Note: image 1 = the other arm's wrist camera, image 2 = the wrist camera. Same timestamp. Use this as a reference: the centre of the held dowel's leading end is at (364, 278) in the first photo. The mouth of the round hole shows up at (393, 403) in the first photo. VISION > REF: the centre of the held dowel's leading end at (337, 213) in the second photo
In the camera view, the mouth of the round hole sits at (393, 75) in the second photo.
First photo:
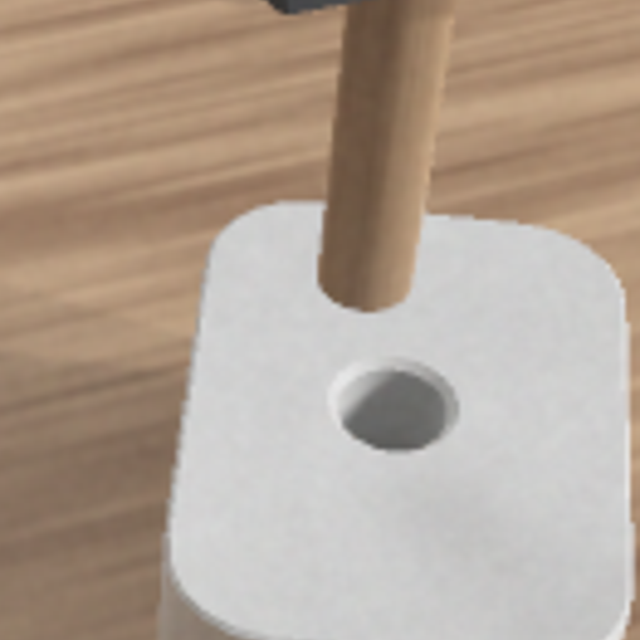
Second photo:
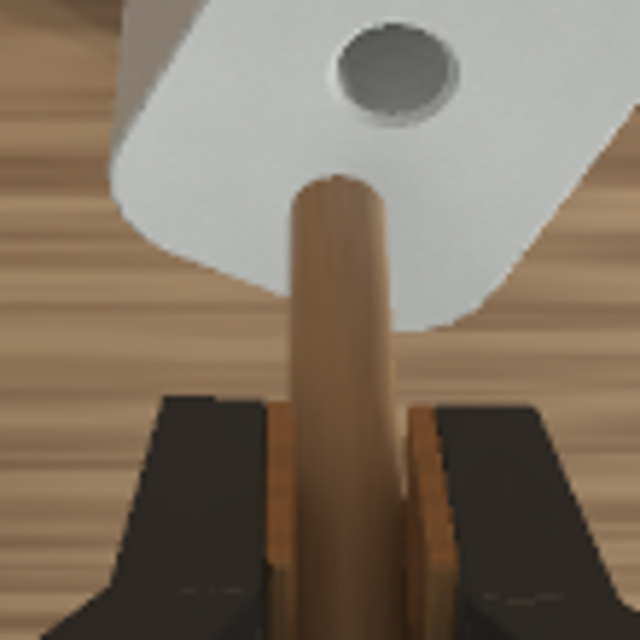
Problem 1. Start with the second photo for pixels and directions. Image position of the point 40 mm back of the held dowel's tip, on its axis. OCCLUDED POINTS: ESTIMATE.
(346, 554)

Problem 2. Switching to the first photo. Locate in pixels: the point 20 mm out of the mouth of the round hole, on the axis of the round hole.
(419, 252)

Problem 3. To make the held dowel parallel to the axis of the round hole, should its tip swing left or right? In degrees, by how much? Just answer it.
Left, 0.8°

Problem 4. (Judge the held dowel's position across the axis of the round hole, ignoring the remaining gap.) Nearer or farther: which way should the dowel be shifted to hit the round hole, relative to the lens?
Farther

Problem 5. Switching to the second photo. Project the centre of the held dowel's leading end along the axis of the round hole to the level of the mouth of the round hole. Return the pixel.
(332, 84)

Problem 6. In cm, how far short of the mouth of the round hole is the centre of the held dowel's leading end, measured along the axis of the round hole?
1.96 cm

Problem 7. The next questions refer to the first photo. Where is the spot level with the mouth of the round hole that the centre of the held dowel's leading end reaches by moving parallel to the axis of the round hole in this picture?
(342, 425)

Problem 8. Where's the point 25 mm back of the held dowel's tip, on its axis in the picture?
(394, 52)

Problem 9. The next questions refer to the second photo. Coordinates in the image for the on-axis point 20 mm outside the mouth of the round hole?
(403, 207)

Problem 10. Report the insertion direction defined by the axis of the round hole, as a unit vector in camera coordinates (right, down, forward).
[0.01, -0.58, 0.81]

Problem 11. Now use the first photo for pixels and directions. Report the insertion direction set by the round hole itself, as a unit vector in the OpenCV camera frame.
[-0.04, 0.62, 0.78]
